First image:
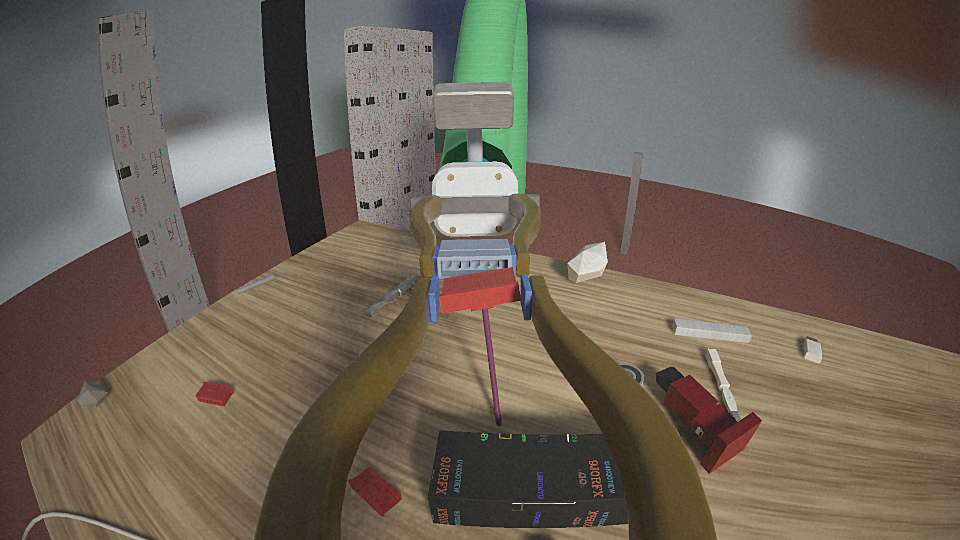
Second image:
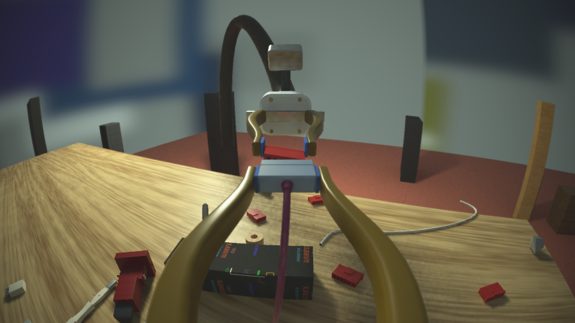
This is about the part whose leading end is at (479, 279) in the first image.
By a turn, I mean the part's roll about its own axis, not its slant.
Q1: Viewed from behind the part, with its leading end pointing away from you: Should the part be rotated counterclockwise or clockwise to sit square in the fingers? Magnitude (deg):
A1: 9.1° clockwise
